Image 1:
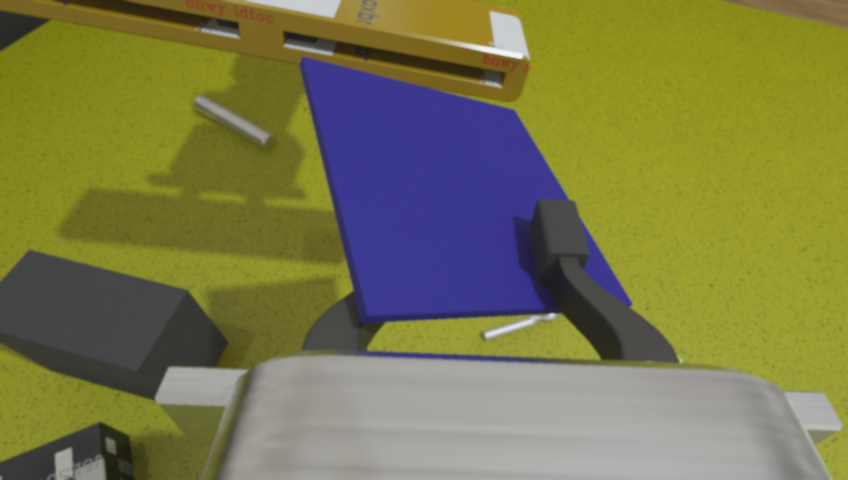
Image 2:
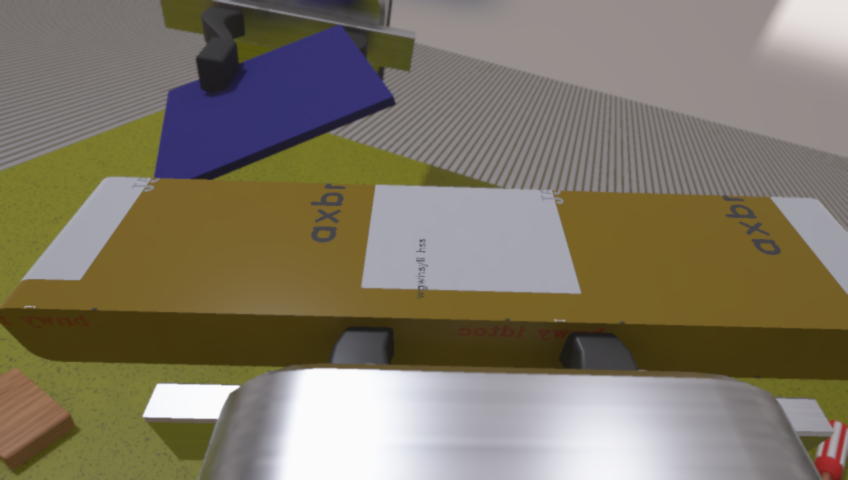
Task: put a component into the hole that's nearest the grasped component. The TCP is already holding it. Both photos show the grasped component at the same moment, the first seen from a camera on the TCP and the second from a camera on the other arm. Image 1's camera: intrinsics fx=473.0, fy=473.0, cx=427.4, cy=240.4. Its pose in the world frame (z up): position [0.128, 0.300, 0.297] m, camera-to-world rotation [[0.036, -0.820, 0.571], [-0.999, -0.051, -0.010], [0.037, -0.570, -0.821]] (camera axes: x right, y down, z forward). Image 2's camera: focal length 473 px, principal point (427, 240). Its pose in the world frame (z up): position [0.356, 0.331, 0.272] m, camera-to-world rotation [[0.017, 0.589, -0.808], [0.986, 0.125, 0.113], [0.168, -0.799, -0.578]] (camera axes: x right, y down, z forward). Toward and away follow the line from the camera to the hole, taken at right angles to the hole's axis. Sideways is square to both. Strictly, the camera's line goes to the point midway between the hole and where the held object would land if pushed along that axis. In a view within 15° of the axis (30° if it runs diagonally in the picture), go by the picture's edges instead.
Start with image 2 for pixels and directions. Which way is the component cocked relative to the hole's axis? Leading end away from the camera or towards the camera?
towards
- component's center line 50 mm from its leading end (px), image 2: (262, 81)
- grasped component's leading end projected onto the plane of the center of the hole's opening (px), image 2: (256, 199)
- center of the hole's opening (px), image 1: (396, 60)
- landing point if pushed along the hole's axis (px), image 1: (423, 55)
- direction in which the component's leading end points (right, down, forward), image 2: [0.33, 0.60, -0.72]
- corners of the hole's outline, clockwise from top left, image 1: (282, 30), (506, 73), (501, 87), (283, 46)
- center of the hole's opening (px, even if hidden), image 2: (292, 209)
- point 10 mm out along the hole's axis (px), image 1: (393, 75)
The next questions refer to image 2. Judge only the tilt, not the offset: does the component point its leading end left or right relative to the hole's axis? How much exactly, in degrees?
right, 16°
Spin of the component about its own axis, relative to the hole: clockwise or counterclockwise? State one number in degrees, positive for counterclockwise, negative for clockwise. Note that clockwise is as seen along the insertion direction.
-16
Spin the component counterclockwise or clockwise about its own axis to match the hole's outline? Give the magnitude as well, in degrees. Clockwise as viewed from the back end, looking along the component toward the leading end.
counterclockwise, 16°
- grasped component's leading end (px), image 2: (277, 148)
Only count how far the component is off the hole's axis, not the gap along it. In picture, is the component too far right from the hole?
No
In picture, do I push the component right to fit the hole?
Yes
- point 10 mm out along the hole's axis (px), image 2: (301, 184)
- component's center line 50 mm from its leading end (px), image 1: (482, 227)
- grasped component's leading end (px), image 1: (420, 90)
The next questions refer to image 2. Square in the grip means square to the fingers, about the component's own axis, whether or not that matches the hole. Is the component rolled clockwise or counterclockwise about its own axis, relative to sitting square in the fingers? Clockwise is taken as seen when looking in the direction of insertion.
clockwise
